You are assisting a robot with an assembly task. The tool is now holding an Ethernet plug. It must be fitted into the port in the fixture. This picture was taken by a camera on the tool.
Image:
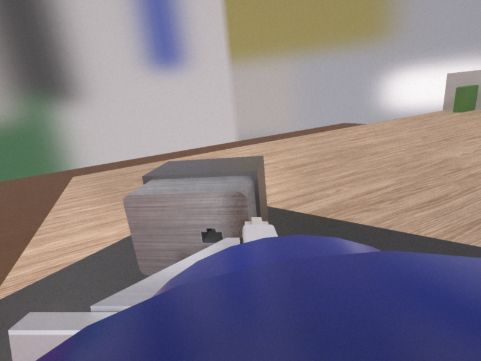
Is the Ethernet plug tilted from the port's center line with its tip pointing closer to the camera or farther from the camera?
Farther

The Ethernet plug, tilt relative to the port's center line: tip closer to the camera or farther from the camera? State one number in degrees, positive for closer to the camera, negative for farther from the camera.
-13

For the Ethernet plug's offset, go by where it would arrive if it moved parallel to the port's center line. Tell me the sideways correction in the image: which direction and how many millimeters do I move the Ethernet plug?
Left, 19.6 mm

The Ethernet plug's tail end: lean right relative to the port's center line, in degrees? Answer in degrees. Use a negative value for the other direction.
7

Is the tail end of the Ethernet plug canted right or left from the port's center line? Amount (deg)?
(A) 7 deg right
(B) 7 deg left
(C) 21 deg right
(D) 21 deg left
A

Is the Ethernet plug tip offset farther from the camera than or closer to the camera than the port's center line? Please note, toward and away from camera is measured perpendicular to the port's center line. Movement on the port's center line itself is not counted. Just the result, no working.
Closer

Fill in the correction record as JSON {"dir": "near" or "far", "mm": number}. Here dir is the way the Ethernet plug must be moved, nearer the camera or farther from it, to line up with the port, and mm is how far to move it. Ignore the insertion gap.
{"dir": "far", "mm": 17.6}

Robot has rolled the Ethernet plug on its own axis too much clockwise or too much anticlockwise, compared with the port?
clockwise

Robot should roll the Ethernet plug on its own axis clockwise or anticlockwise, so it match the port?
anticlockwise

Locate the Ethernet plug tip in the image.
(256,227)

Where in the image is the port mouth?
(212,237)

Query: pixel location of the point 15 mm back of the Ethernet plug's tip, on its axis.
(258,238)

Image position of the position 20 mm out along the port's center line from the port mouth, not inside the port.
(200,258)

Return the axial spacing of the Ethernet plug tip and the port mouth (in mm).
2.6 mm

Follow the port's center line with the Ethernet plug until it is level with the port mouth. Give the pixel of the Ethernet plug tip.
(256,225)
